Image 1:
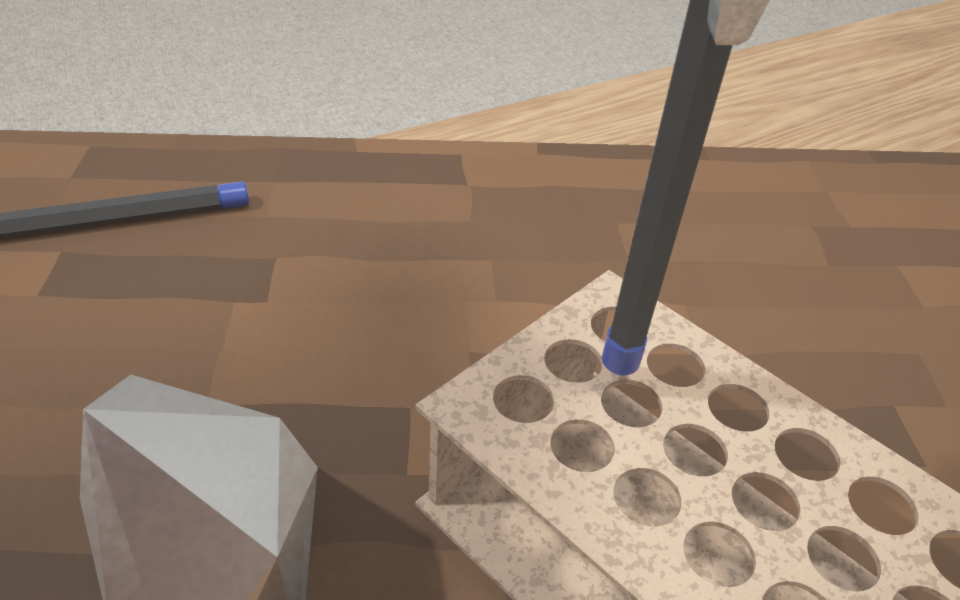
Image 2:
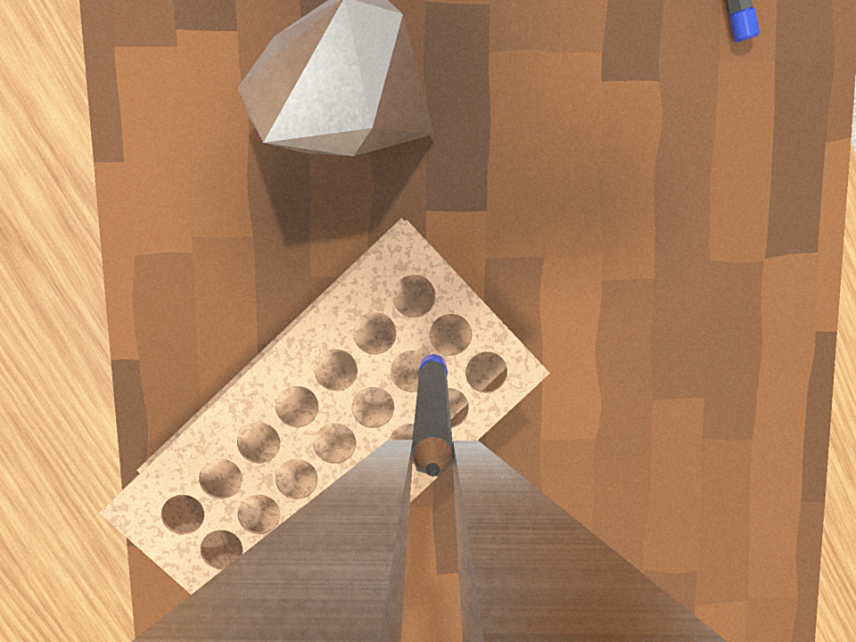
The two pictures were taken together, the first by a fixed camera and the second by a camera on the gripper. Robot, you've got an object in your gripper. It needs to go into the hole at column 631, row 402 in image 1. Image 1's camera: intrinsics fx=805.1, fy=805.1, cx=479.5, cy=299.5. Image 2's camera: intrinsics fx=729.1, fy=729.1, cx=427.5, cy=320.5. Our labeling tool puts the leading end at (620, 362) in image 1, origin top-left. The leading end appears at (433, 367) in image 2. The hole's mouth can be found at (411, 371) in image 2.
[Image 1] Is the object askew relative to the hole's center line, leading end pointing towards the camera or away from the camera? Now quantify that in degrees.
away, 5°

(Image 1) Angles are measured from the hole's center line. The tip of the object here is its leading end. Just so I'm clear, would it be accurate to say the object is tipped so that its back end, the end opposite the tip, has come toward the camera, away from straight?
Yes

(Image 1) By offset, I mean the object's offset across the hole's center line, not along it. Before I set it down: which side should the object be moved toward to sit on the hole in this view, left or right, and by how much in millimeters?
Right, 5.5 millimeters

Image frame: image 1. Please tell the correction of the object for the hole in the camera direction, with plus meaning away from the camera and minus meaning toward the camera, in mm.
-5.9 mm

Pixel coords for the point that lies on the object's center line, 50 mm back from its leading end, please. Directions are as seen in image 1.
(658, 221)

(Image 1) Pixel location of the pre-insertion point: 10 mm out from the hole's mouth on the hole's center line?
(638, 377)

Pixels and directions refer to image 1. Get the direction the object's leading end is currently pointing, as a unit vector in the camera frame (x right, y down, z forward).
[-0.03, 0.66, 0.75]

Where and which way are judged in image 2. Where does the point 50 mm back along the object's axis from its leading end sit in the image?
(433, 399)

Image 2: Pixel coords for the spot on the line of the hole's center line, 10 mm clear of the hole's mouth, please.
(413, 377)

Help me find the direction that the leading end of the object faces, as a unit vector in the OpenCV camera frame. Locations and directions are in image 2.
[0.01, -0.13, 0.99]

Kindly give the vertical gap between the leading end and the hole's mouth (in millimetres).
7.5 mm

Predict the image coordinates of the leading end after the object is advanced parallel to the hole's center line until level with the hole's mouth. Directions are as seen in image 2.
(431, 362)

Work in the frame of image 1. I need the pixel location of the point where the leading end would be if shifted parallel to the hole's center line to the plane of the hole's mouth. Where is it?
(615, 380)

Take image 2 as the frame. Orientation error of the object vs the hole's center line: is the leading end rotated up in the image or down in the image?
down

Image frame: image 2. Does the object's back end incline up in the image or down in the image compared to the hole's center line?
up
